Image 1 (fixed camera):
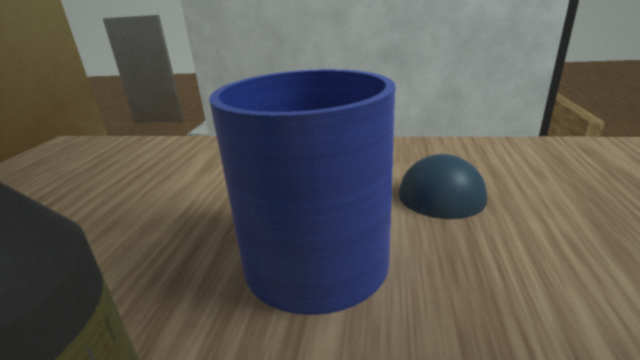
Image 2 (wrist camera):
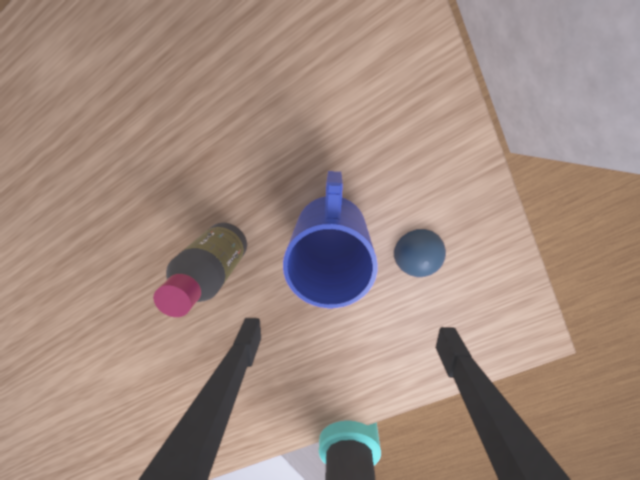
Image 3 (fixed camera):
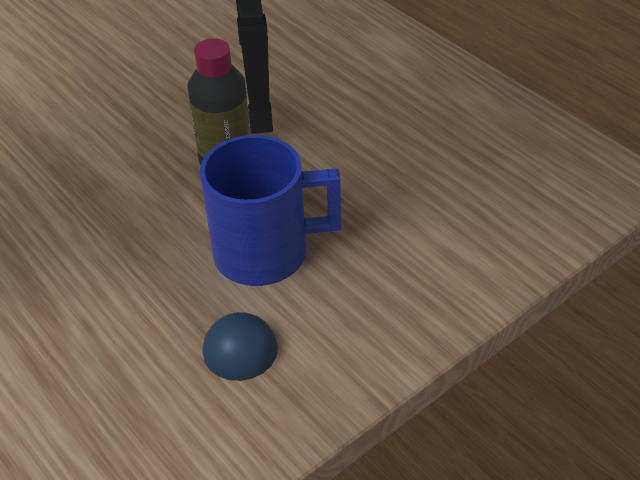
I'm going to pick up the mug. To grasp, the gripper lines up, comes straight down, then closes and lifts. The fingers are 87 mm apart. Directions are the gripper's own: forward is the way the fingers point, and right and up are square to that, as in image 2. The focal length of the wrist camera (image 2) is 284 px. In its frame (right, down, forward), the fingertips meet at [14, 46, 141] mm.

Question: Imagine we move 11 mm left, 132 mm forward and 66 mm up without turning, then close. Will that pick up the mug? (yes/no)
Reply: no

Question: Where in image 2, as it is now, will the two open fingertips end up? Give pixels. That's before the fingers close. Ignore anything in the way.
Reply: [281, 160] and [385, 162]
